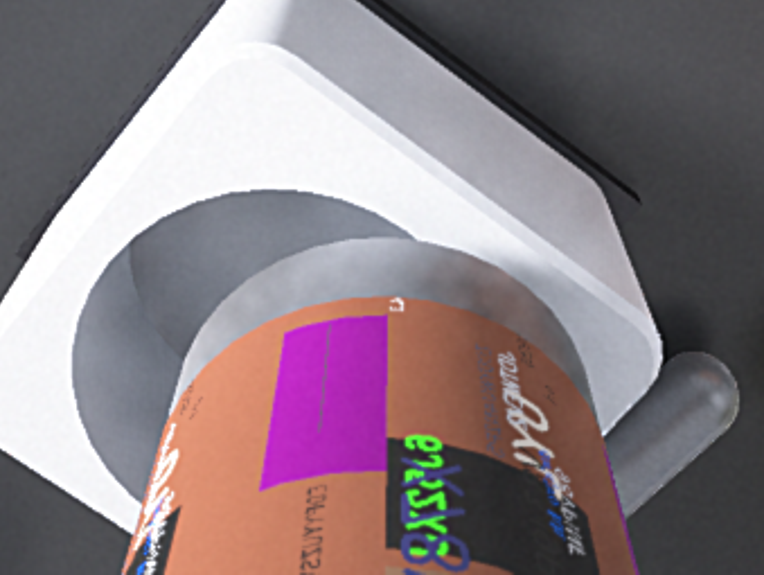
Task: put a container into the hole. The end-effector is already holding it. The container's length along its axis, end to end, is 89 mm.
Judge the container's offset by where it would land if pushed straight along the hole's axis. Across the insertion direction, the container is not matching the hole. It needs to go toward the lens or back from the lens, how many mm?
Toward the lens, 0.9 mm.
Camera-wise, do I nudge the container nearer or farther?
nearer
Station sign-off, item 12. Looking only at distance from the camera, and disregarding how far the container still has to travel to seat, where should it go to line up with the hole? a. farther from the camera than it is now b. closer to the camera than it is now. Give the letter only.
b
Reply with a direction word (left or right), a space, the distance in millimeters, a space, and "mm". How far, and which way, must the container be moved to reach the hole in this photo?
left 13.3 mm
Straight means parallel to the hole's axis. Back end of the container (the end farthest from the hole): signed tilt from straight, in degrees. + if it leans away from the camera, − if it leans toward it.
1.6°
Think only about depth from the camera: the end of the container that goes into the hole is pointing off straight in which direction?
Toward the camera
